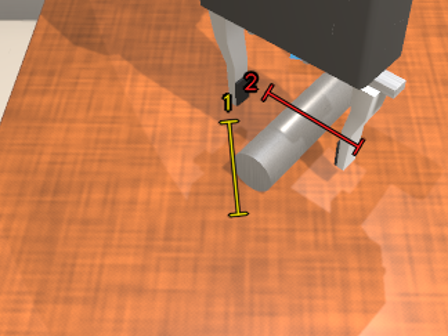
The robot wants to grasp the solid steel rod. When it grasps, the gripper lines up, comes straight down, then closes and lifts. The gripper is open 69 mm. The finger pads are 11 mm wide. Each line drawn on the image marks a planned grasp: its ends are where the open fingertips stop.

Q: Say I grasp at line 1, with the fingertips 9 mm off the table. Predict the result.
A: It slips out as the fingers close.
